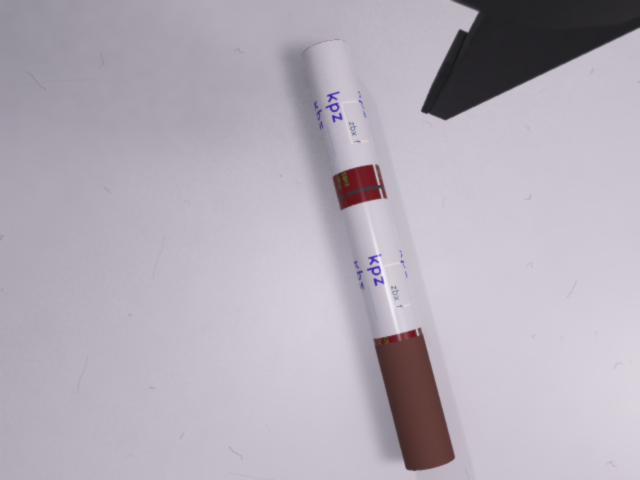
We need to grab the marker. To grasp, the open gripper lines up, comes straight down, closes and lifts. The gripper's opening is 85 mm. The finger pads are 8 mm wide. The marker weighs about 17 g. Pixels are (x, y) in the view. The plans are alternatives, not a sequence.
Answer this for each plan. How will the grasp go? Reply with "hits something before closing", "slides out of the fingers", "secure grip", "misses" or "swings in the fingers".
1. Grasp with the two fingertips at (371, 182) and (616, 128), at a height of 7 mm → hits something before closing
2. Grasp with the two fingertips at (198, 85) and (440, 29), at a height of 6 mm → secure grip
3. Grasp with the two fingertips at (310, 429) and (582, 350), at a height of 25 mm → misses
